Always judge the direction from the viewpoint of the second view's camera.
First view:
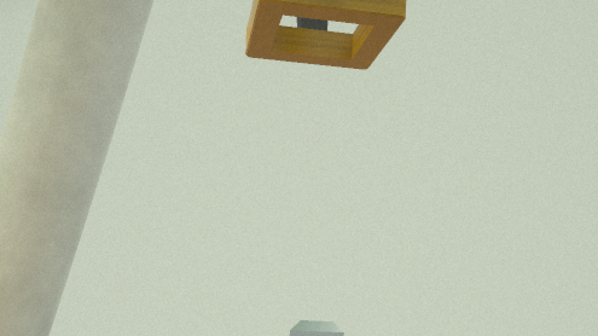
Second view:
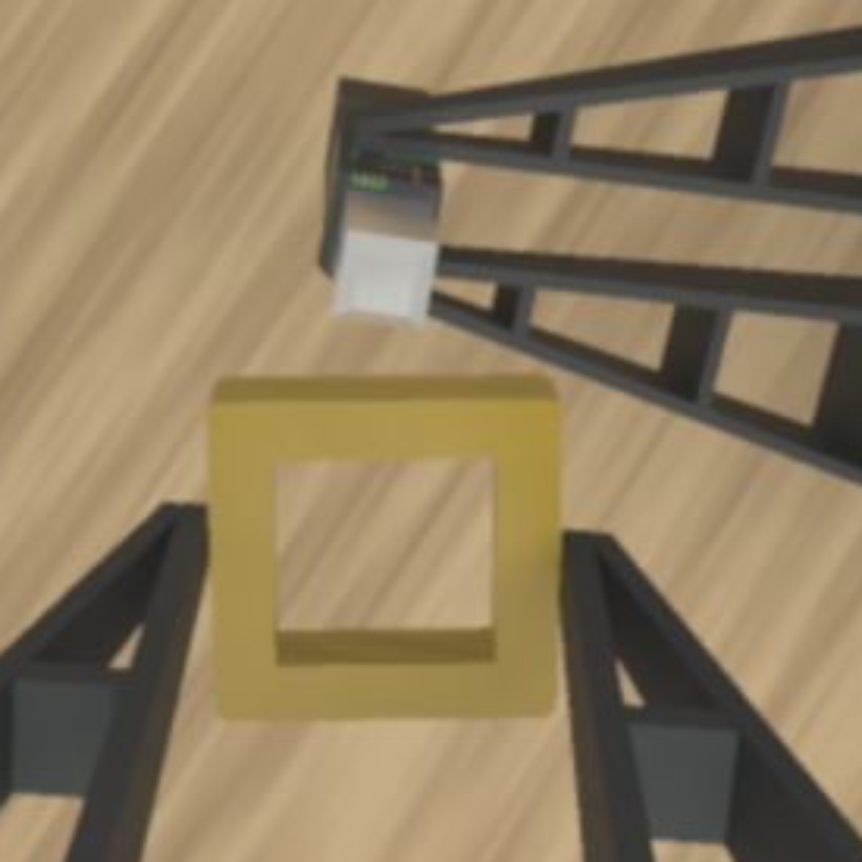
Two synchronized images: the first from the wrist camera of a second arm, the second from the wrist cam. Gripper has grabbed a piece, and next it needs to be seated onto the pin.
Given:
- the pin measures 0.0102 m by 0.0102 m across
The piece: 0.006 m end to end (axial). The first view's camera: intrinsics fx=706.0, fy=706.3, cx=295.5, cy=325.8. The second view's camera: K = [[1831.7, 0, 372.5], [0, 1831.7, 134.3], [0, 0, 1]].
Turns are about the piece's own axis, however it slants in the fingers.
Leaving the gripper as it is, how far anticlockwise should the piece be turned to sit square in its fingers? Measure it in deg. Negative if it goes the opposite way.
-3.6
